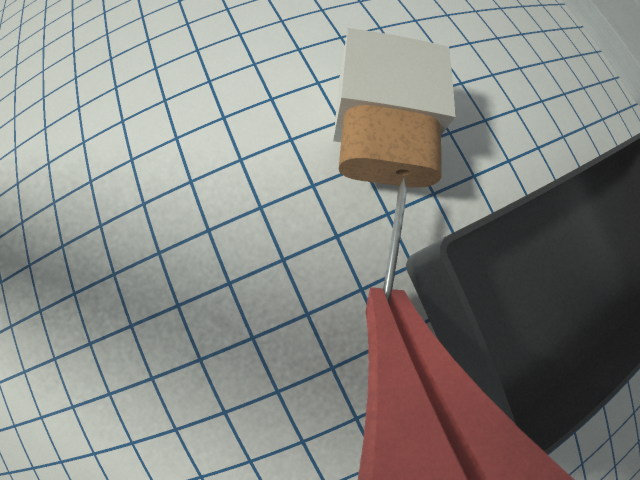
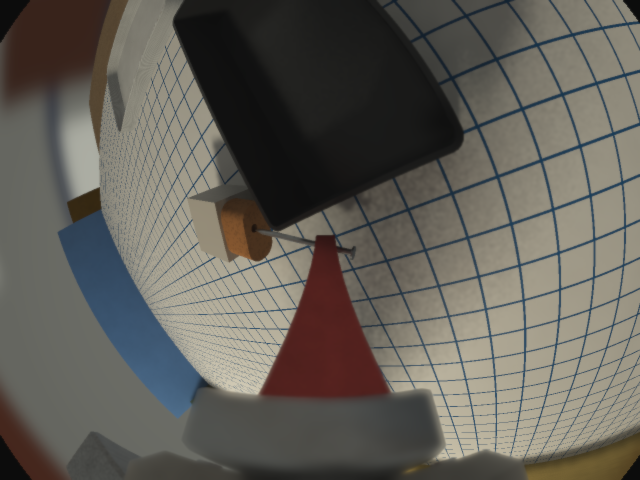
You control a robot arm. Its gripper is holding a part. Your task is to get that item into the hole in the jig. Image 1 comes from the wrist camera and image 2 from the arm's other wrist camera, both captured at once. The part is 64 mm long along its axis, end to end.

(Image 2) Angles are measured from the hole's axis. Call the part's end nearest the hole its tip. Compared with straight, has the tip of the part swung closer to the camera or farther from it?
closer
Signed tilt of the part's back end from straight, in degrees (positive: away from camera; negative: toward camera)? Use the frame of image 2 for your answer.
+7°
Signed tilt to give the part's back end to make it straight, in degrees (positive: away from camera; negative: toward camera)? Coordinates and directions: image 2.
-7°
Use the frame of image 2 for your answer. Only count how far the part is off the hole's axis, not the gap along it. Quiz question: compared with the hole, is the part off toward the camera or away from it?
Toward it
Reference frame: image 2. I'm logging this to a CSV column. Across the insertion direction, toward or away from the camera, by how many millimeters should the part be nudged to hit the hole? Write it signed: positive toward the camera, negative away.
-1
